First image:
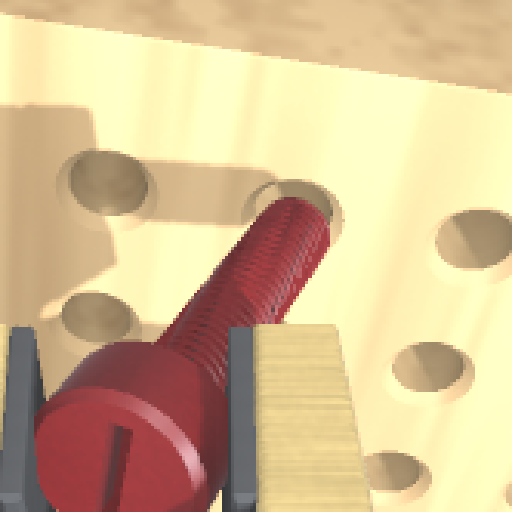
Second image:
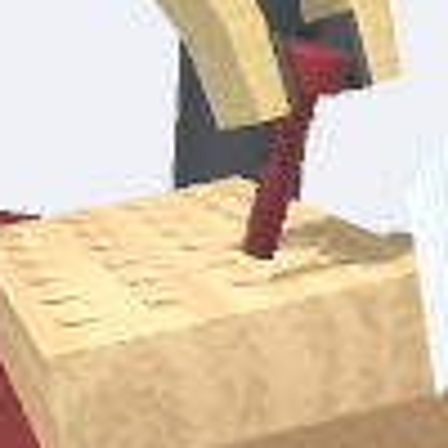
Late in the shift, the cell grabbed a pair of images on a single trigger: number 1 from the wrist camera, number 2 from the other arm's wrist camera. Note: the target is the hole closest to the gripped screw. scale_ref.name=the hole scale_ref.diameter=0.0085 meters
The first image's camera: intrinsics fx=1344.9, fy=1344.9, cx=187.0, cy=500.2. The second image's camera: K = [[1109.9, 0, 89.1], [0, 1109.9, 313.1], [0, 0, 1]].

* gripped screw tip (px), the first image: (294, 232)
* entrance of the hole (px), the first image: (292, 220)
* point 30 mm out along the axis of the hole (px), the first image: (279, 430)
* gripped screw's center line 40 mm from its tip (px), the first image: (137, 443)
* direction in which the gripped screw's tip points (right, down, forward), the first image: [0.37, -0.57, 0.74]
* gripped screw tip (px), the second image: (257, 253)
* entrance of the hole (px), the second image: (253, 279)
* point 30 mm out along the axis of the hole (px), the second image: (236, 145)
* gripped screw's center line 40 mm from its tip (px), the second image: (306, 71)
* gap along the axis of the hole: 7 mm
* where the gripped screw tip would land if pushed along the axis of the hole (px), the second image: (261, 283)
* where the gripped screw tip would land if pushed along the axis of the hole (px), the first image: (297, 189)
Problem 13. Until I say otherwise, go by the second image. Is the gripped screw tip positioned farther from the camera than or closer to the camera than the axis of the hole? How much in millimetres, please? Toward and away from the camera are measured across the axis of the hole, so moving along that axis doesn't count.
closer, 4 mm
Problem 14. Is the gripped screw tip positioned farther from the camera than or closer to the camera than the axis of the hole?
closer
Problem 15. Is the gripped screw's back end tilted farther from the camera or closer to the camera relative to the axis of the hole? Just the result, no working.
closer
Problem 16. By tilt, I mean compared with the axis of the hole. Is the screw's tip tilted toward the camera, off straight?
No.
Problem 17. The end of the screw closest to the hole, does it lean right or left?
It leans left.
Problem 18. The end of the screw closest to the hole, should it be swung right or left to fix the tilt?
It should be swung right.
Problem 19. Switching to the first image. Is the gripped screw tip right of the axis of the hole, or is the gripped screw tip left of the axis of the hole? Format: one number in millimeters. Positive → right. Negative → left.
0
